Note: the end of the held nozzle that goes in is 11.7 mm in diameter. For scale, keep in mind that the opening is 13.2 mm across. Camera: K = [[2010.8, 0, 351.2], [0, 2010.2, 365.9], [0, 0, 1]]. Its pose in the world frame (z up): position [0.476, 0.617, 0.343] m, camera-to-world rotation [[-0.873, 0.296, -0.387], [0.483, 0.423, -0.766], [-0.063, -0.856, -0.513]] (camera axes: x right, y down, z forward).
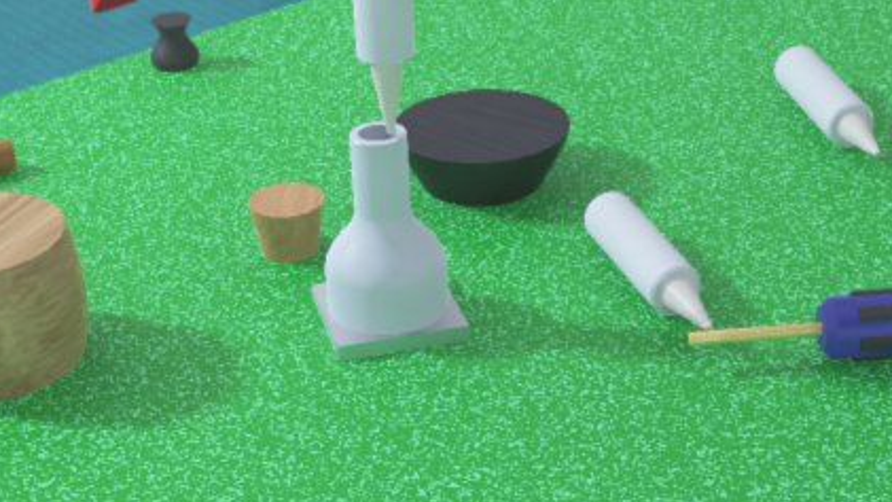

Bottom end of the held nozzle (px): (390, 132)
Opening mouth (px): (378, 132)
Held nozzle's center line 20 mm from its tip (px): (387, 75)
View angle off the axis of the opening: 66°
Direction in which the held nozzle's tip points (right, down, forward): [0.06, 0.86, 0.51]
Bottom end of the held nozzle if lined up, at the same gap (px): (377, 129)
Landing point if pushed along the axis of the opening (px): (391, 135)
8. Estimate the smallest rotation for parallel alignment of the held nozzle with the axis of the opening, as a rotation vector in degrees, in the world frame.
[0, 0, 0]
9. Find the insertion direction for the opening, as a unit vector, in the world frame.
[0.00, 0.00, -1.00]
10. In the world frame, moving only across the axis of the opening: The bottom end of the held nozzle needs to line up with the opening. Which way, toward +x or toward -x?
+x
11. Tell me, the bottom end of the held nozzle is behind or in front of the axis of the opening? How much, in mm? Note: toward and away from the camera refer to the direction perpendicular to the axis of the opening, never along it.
In front, 2.9 mm
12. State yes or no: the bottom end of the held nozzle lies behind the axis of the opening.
No
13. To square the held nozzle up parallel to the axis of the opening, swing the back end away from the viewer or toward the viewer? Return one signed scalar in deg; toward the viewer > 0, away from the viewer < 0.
0
